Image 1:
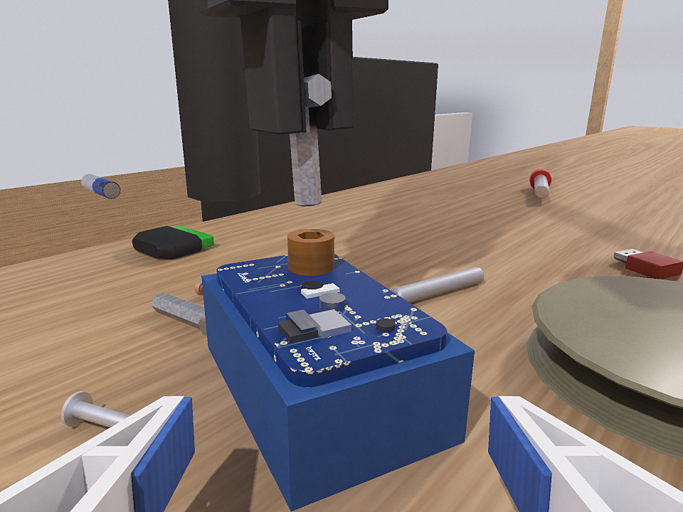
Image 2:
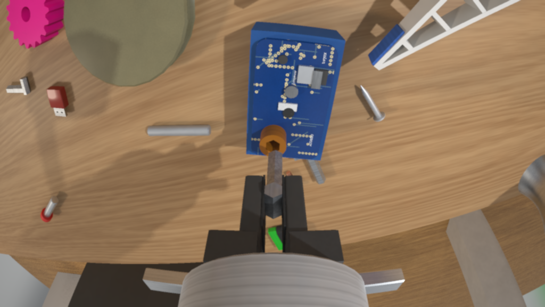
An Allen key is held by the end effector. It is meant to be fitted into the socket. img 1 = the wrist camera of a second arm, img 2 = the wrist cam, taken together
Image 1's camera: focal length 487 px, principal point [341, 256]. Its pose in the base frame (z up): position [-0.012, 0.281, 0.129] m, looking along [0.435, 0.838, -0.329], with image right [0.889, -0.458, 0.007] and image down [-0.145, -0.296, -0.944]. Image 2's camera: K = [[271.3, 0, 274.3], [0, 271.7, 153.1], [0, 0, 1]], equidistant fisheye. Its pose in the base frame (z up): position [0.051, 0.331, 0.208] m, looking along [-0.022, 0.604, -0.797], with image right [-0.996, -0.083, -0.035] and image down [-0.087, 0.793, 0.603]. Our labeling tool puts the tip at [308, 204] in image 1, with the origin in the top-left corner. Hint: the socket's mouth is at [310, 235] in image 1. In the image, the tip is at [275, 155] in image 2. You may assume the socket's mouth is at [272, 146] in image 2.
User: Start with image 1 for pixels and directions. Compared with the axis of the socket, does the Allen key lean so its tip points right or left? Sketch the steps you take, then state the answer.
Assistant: Tip at [308, 204]
20 mm back along its center line: [303, 139]
If it were straight, that would be at [307, 139]
The difference has a component of 3.6 px left
At about 3.33 px/mm, that's 3.6 / 3.33 = 1.1 mm
Its rear end leans asin(1.1 / 20) = 3° that way, so its tip points right
=> right

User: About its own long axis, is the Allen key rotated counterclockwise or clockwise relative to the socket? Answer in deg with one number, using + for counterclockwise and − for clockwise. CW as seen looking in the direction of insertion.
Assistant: 5
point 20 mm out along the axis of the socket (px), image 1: [310, 174]
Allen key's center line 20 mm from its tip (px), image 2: [274, 184]
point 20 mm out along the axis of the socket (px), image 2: [271, 169]
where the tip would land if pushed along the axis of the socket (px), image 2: [276, 143]
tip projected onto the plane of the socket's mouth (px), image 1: [309, 237]

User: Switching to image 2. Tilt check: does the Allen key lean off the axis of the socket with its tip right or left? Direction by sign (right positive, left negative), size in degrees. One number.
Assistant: -1

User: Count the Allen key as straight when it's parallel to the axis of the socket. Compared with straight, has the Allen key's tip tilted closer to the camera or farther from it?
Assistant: Closer to the camera.

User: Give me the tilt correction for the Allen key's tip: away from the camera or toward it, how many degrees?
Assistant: Away from the camera, 6°
